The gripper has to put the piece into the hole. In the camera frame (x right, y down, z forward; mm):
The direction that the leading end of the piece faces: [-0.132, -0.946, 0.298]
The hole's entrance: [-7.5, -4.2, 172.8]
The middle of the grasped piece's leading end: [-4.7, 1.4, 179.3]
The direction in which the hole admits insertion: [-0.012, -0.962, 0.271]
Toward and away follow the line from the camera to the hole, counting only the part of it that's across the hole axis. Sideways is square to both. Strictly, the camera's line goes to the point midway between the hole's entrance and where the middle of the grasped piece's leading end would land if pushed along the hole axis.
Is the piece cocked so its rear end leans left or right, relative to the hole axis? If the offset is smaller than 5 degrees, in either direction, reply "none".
Right
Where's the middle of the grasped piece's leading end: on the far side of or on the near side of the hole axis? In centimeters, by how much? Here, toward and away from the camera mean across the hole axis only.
0.77 cm to the far side
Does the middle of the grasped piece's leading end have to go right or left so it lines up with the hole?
Left
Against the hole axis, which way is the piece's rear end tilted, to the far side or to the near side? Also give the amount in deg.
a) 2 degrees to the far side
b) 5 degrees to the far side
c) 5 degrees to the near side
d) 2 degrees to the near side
d
